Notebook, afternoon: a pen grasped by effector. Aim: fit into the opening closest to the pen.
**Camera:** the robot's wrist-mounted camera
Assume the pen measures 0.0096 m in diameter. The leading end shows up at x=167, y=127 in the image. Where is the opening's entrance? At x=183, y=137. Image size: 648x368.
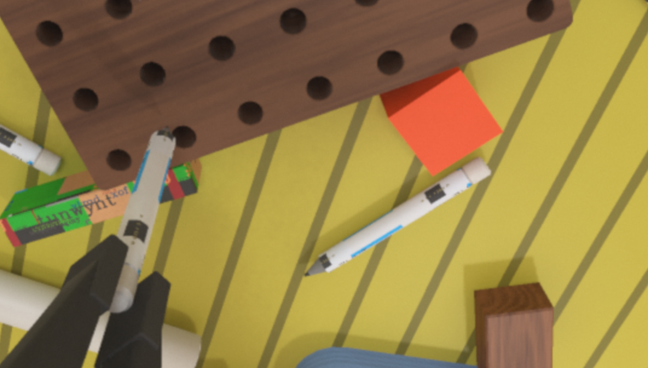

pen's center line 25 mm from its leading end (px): x=157, y=157
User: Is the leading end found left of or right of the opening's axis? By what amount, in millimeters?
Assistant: 7 mm left
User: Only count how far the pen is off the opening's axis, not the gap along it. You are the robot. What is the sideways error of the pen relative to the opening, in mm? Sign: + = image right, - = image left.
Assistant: -7 mm
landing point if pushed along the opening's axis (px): x=168, y=123
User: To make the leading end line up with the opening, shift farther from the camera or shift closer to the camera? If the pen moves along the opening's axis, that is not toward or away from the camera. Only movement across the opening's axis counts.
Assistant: farther
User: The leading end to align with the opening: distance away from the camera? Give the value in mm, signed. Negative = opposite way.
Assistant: +4
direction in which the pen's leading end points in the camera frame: [0.00, -0.42, 0.91]
